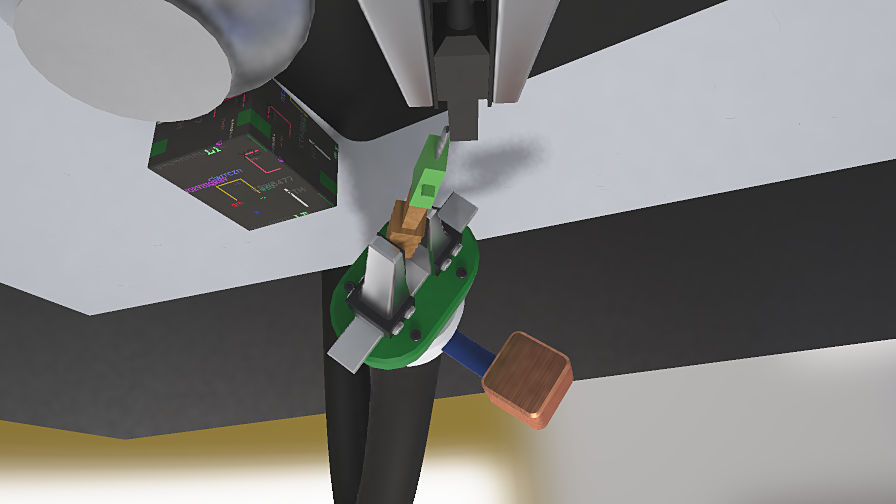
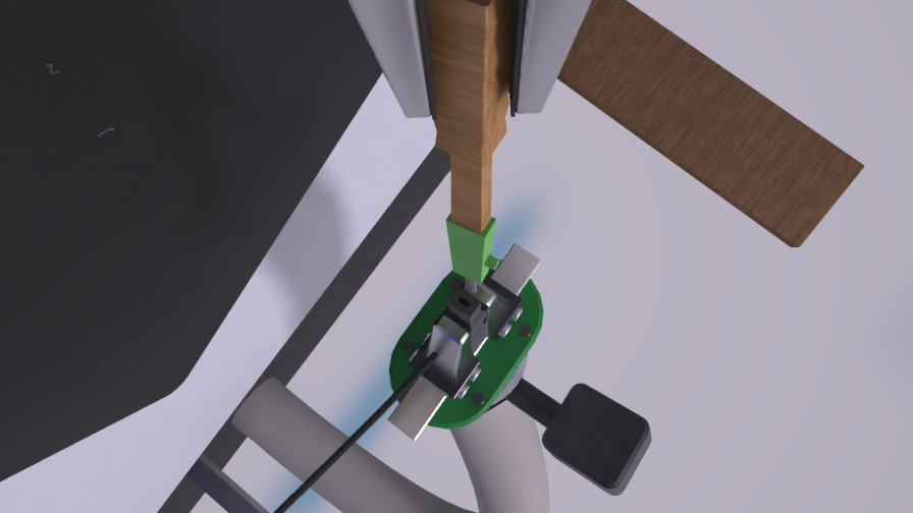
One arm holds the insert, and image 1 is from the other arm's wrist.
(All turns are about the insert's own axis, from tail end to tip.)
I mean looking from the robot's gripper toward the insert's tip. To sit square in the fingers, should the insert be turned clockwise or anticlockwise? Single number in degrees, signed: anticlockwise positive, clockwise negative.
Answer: 30
